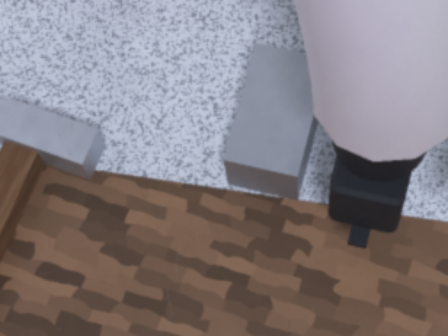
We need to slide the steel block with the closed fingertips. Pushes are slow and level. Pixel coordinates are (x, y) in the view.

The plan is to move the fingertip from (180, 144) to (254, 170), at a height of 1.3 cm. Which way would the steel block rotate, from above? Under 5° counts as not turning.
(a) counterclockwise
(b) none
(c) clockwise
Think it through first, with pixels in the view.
In the view, it goes mostly right.
The center of mass is at (277, 122). Projected to the push's height, it's at (277, 128).
The push's line passes below the center of mass.
Pushing right, below the center of mass, turns it counterclockwise.
Answer: a
